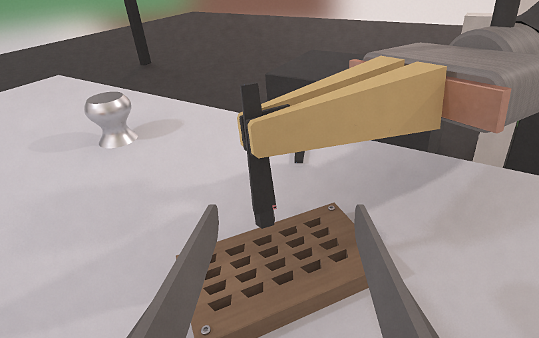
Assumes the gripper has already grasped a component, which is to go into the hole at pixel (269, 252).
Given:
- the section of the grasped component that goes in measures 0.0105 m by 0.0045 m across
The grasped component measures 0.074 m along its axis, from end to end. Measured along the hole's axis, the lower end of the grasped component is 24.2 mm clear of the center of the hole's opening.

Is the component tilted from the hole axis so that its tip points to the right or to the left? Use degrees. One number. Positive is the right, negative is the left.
+1
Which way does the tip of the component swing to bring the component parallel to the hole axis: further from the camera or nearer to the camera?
Further
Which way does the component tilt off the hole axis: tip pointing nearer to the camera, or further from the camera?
Nearer
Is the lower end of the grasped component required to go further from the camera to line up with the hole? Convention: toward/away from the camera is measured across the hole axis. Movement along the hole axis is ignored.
Yes
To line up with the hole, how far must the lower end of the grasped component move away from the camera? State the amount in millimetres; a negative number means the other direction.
+4.5
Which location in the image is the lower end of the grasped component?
[266, 224]
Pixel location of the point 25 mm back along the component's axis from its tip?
[261, 182]
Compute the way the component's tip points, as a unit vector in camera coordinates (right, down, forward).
[0.07, 0.90, 0.42]
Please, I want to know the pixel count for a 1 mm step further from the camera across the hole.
1.3
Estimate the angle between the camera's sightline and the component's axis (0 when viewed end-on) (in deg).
54
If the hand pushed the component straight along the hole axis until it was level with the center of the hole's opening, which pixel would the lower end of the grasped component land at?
[270, 258]
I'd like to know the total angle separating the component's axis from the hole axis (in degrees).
5
